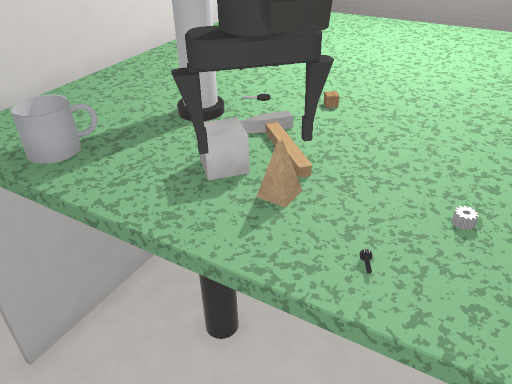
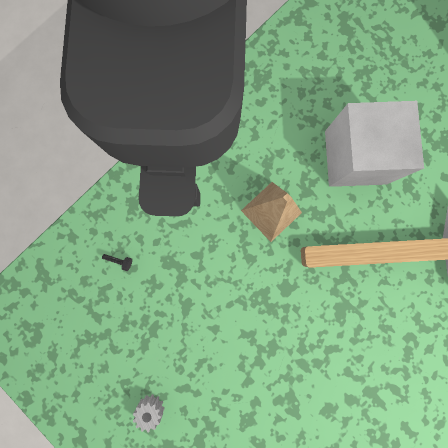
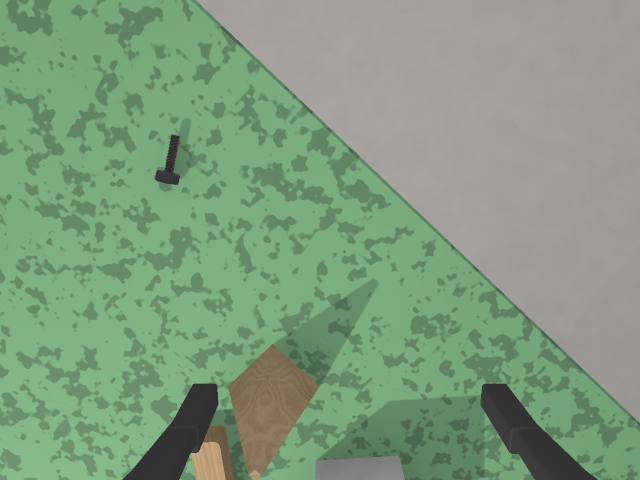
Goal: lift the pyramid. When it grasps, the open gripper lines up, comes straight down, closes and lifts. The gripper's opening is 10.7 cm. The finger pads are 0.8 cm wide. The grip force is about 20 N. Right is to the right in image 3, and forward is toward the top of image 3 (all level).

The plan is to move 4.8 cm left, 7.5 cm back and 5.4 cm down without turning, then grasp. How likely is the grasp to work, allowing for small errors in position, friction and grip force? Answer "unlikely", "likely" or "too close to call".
likely

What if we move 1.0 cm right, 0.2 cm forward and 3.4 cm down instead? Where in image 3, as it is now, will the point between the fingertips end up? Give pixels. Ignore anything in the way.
(366, 351)

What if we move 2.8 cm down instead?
(345, 360)

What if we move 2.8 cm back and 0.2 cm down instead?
(347, 451)

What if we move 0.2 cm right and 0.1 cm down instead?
(352, 392)
